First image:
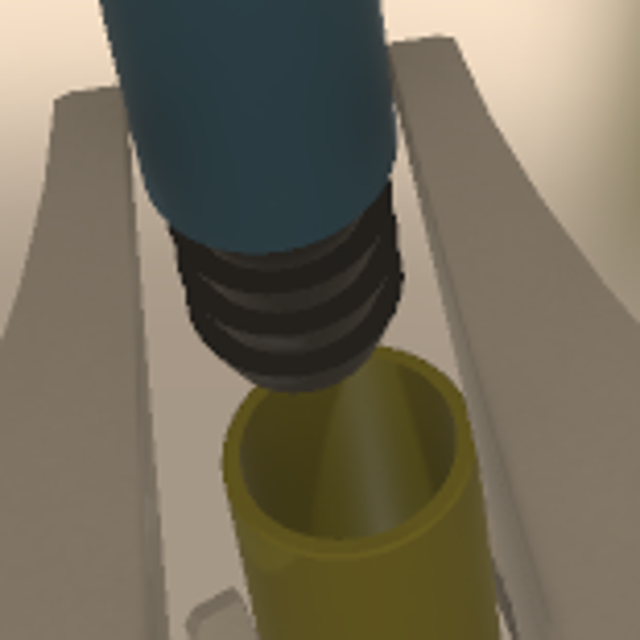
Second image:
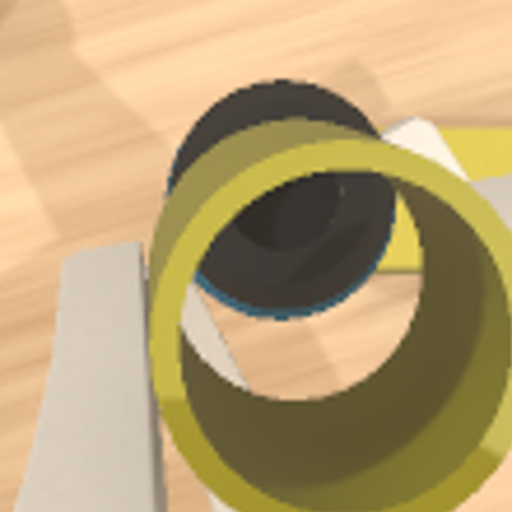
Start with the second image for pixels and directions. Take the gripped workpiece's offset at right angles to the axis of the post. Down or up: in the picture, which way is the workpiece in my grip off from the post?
down
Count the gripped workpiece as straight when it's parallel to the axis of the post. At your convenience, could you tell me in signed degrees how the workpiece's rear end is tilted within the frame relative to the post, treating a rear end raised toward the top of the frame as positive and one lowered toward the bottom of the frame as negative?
-5°
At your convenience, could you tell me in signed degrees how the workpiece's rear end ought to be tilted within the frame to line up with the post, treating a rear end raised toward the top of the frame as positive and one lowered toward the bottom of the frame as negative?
+5°
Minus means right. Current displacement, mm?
-1 mm
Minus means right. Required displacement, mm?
1 mm
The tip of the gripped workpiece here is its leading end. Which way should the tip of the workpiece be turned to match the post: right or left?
Right
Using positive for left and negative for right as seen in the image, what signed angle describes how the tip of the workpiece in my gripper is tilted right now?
3°
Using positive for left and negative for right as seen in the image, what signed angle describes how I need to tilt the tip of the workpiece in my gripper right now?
-3°
